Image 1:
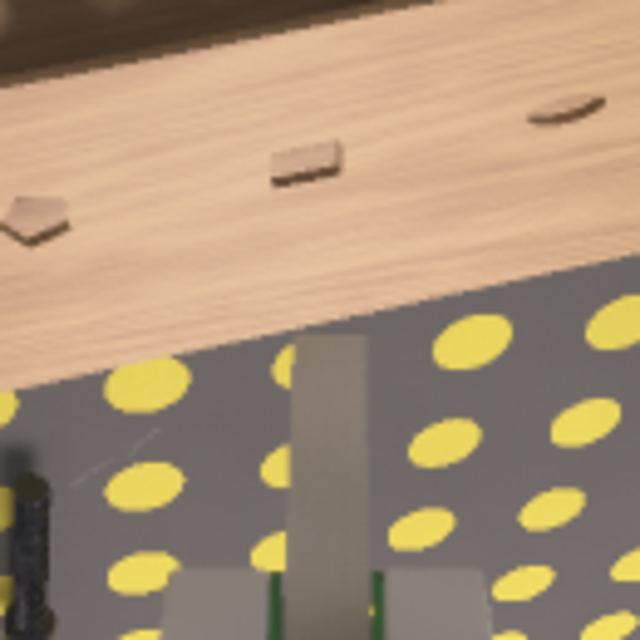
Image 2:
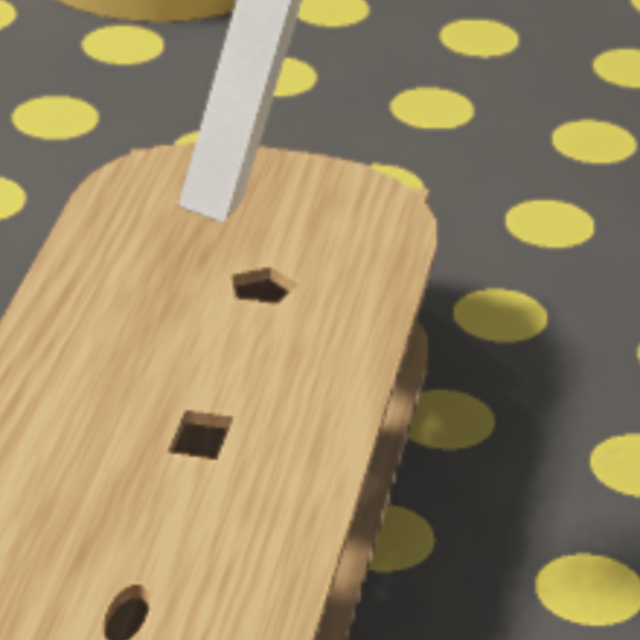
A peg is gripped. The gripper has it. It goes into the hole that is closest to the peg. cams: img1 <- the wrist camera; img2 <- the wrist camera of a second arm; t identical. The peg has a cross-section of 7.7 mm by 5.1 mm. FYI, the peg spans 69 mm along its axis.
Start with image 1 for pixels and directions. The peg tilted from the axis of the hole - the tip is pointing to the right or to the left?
Right

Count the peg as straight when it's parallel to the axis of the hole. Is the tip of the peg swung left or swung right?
It's swung right.

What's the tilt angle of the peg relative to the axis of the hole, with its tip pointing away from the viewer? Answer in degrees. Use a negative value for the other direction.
15
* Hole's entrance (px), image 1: x=306, y=164
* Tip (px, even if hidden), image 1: x=329, y=349
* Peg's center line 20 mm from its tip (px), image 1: x=328, y=480
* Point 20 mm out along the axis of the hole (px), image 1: x=351, y=295
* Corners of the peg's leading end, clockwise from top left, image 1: x=297, y=334, x=361, y=334, x=361, y=365, x=298, y=365
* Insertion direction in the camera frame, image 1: [-0.26, -0.84, 0.47]
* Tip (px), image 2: x=209, y=208
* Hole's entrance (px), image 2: x=200, y=434
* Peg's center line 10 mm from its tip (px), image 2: x=235, y=118
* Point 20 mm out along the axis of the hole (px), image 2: x=201, y=280
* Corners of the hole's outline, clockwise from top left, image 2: x=185, y=409, x=234, y=416, x=217, y=460, x=166, y=452
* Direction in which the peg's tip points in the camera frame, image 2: [-0.30, 0.86, 0.42]
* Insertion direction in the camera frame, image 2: [-0.05, 0.78, 0.63]
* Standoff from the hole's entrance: 26.4 mm
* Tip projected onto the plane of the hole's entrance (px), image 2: x=208, y=412
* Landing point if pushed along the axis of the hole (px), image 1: x=270, y=173

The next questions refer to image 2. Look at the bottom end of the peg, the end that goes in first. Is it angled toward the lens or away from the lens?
toward

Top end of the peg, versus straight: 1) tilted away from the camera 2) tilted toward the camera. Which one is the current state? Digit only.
1
